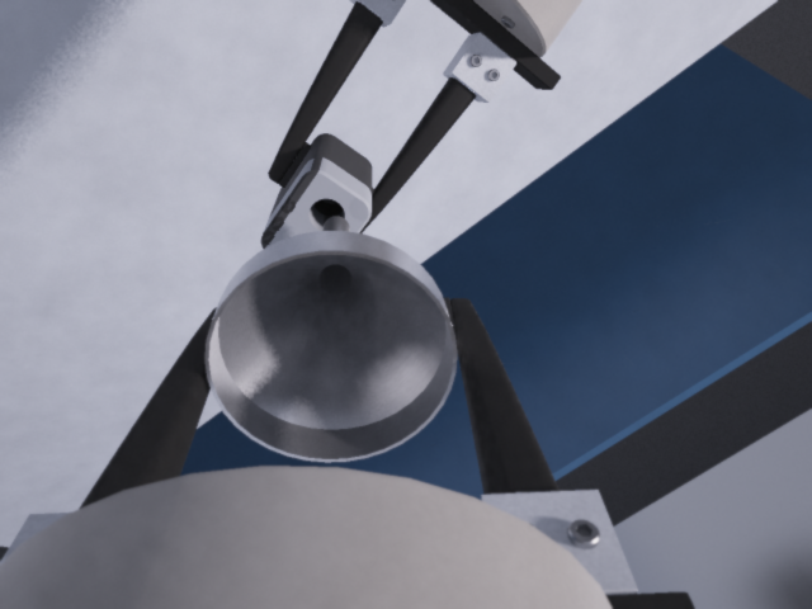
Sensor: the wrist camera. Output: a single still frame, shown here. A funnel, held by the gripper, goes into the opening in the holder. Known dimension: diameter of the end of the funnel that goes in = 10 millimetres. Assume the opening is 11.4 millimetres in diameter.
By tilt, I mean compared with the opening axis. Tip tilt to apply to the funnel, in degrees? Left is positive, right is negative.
-2°
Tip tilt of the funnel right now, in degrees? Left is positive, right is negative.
+2°
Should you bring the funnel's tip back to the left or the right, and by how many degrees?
The right, 2°
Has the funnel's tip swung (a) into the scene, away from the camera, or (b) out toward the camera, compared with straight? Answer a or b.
a
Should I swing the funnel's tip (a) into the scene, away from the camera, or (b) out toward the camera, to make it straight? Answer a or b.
b
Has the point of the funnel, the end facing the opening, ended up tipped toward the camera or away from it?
Away from it
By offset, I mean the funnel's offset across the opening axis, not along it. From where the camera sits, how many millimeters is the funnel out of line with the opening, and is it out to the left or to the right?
4 mm, to the right
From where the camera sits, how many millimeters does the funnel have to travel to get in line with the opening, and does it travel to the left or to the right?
4 mm, to the left
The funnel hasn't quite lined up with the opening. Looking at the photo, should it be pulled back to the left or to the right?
It should be pulled back to the left.
